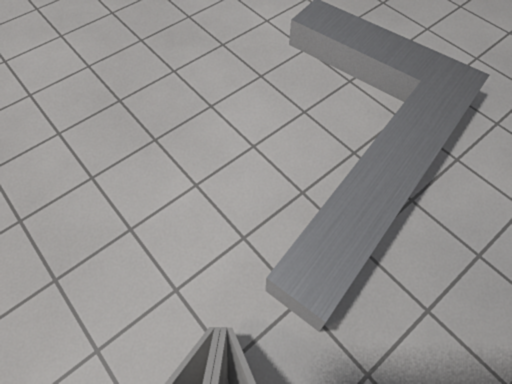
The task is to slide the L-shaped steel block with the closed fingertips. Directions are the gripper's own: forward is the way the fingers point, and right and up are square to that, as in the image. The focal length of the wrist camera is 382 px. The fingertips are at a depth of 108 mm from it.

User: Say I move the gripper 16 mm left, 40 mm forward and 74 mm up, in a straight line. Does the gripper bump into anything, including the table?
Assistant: No
